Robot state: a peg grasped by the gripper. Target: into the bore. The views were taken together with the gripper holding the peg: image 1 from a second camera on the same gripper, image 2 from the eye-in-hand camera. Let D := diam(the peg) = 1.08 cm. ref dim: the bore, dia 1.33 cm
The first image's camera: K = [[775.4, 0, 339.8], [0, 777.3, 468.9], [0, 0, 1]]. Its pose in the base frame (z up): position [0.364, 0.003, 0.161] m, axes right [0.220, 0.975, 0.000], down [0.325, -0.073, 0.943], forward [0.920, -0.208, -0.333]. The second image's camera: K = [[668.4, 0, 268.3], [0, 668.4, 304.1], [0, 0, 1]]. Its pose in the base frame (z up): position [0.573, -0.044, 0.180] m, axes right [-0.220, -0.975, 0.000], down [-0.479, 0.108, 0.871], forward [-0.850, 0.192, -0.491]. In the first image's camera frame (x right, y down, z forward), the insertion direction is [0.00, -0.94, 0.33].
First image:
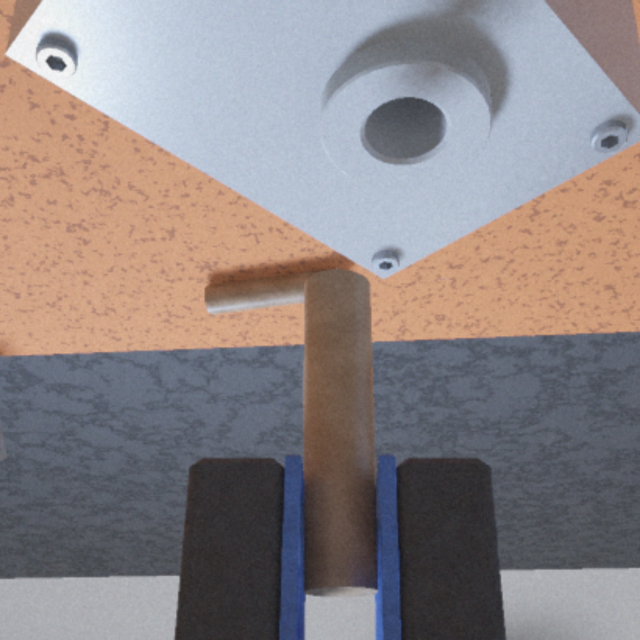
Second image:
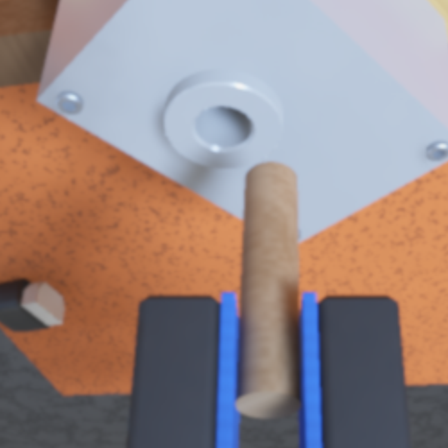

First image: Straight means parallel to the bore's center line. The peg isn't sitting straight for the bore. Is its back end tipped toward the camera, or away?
Away
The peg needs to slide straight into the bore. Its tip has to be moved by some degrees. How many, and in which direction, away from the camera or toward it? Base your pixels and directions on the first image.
3 degrees, away from the camera.
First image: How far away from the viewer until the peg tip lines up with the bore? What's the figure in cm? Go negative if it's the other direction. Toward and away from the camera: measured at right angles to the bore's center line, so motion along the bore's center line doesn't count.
-0.86
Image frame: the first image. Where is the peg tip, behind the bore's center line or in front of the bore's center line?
Behind
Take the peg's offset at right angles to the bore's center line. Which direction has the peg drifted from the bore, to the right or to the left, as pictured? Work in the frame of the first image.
It has drifted to the left.
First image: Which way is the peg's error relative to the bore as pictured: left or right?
Left
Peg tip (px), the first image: x=337, y=286
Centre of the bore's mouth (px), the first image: x=405, y=133
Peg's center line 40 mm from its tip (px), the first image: x=340, y=529
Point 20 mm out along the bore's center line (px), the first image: x=409, y=238
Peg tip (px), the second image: x=271, y=180
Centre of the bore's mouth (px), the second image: x=223, y=129
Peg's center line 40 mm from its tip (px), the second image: x=268, y=355
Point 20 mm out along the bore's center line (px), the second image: x=220, y=198
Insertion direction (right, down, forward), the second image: [0.00, -0.87, 0.49]
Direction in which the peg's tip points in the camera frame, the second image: [0.01, -0.85, 0.53]
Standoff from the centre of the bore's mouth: 2.26 cm
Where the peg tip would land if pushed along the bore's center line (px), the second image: x=270, y=99
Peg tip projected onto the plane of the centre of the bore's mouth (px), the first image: x=337, y=172
